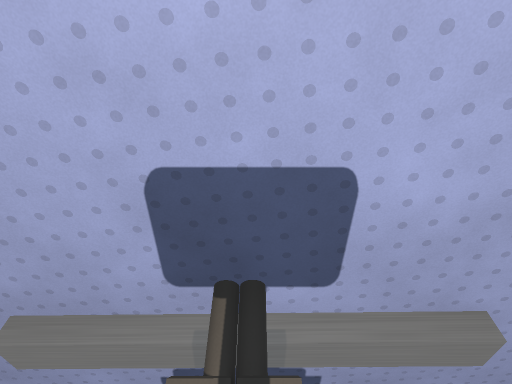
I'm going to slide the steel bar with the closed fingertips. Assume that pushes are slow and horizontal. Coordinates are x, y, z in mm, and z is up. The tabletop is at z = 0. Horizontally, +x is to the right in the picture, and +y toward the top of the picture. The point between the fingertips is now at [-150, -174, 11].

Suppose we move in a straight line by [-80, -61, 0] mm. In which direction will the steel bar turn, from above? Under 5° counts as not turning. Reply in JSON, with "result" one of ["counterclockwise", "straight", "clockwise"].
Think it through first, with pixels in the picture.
The push goes from [239, 286] to [101, 350].
In the picture, it goes mostly left.
The center of mass is at [245, 340]. Projected to the push's height, it's at [245, 346].
The push's line passes above the center of mass.
Pushing left, above the center of mass, turns it counterclockwise.
Answer: {"result": "counterclockwise"}
